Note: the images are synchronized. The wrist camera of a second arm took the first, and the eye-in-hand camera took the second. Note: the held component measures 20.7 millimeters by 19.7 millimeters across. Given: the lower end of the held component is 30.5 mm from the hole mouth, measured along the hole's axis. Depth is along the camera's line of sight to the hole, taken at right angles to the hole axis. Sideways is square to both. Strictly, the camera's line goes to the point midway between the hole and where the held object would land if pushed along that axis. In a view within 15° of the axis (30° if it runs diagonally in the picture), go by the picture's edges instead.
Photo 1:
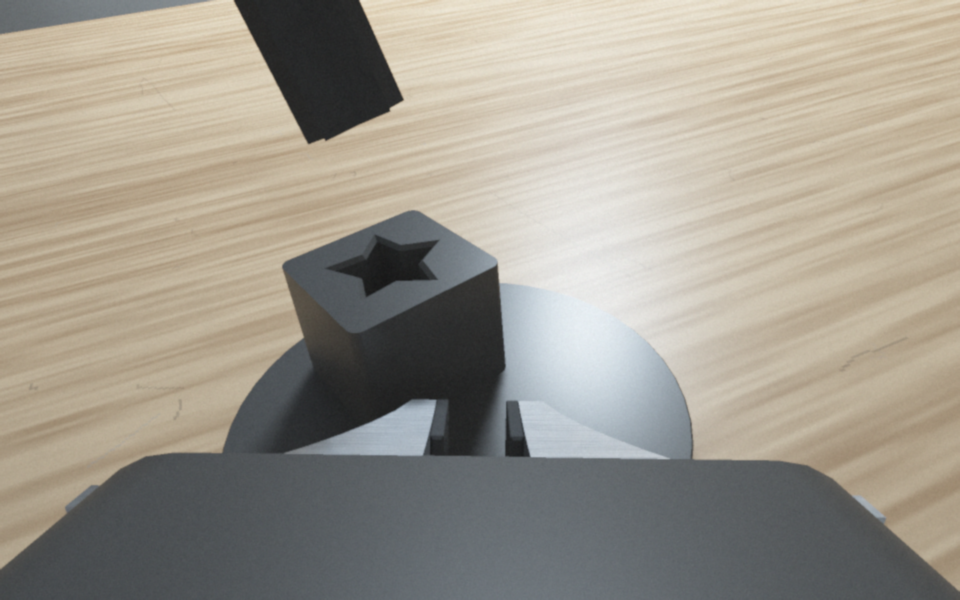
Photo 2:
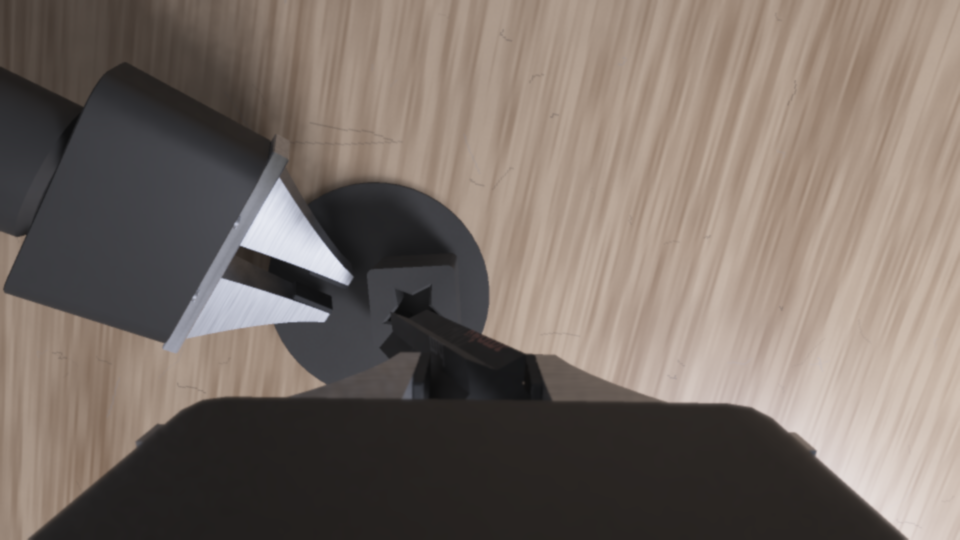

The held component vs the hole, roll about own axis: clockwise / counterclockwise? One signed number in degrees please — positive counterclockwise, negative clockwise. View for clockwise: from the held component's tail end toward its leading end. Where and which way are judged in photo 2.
-4
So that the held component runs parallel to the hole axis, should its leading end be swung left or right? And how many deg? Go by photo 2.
right, 14°
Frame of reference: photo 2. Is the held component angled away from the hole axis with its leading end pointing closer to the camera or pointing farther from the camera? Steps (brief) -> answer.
Leading end at (409, 335)
50 mm back along its center line: (450, 365)
If it were straight, that would be at (383, 398)
The difference has a component of 50.0 px closer to the camera
At about 3.7 px/mm, that's 50.0 / 3.7 = 13.5 mm
Its tail end leans asin(13.5 / 50) = 16° that way, so its leading end points farther from the camera
Answer: farther
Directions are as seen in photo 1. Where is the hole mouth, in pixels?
(387, 263)
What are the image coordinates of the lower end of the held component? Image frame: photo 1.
(356, 123)
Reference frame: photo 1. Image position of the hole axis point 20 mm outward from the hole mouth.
(371, 177)
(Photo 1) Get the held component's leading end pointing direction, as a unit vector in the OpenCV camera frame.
[0.39, 0.84, 0.37]
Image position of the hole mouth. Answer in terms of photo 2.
(413, 311)
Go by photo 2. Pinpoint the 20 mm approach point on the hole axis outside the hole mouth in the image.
(406, 326)
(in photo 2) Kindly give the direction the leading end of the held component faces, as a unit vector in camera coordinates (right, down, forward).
[-0.34, -0.04, 0.94]
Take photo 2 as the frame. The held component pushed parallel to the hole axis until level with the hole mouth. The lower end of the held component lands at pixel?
(419, 311)
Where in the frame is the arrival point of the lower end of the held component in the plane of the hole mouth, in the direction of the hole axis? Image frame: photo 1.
(383, 258)
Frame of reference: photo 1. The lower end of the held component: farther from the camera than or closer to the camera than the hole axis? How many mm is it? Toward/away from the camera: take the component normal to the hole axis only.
farther, 2.1 mm
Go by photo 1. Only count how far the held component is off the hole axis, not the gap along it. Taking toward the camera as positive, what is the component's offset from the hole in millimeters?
-2.1 mm
